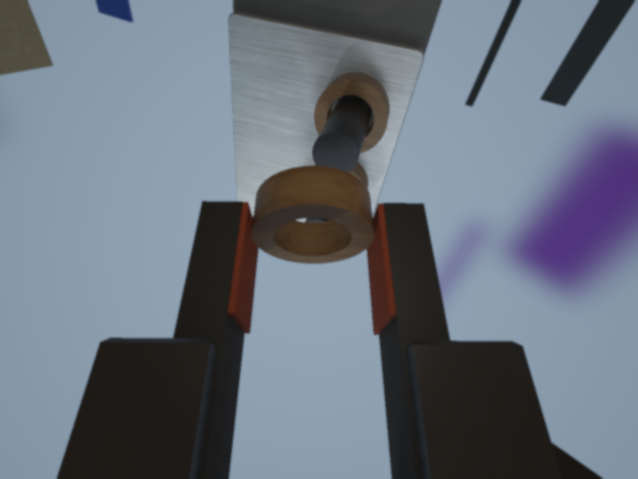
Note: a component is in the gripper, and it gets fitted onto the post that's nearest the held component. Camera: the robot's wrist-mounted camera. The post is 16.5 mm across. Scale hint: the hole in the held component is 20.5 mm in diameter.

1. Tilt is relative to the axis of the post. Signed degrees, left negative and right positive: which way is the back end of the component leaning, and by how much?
+19°
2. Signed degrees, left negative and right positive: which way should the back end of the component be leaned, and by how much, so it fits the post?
-19°
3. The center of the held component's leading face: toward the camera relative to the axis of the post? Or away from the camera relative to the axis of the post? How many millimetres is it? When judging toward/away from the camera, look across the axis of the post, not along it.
0.1 mm toward
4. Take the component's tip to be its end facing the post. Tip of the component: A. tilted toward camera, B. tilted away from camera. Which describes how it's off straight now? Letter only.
A
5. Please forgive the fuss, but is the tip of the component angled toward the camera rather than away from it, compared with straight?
Yes
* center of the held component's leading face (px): [313, 203]
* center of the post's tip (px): [334, 155]
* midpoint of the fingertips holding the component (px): [312, 222]
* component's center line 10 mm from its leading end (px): [312, 234]
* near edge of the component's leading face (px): [334, 167]
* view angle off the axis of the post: 28°
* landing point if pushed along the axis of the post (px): [334, 154]
